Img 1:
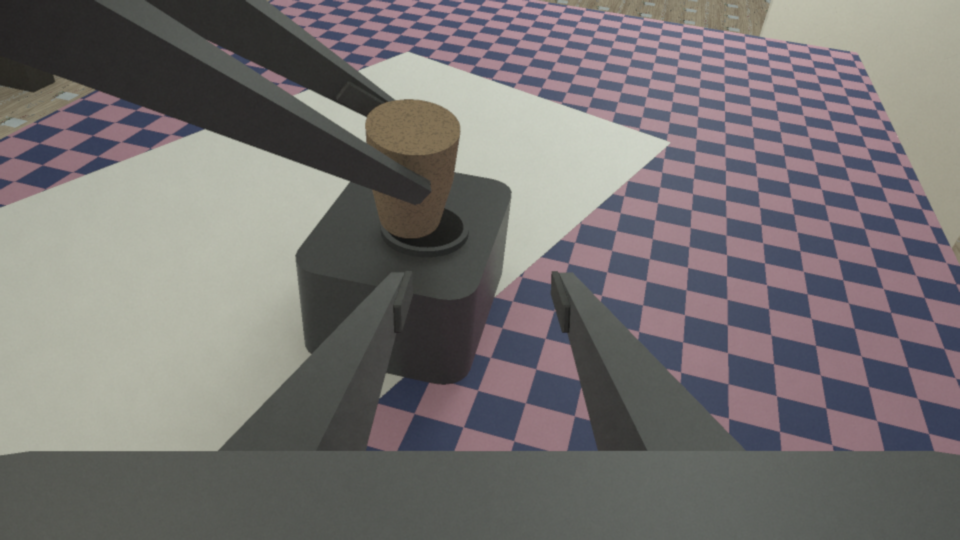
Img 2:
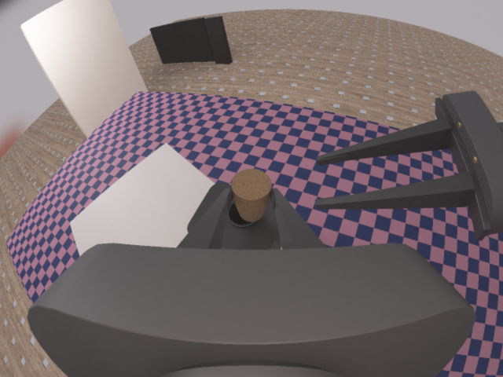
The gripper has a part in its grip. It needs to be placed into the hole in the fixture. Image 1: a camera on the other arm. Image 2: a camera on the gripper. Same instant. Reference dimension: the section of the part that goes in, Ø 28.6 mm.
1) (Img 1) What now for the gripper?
Swing the part's back end 9° further from the camera, pivoting on its bottom. Shift the part 6 mm to the right and 10 mm further from the camera. Then guide it straight in.
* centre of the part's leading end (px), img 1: (409, 217)
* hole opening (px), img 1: (425, 225)
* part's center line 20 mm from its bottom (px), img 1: (411, 173)
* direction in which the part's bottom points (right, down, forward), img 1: [-0.10, 0.68, 0.72]
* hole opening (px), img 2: (243, 211)
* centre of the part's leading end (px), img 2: (251, 211)
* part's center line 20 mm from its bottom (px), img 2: (251, 198)
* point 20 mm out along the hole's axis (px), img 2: (239, 199)
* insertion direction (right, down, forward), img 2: [0.16, 0.60, 0.78]
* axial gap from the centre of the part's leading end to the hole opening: 10 mm
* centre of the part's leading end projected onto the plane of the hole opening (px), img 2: (253, 216)
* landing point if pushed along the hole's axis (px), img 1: (409, 239)
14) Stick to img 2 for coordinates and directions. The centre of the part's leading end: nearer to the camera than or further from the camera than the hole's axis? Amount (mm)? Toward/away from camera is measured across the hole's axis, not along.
9 mm nearer
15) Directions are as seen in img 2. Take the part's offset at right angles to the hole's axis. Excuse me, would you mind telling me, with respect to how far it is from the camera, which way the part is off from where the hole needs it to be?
Too near the camera
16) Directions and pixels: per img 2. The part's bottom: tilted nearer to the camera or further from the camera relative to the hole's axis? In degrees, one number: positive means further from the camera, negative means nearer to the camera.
3
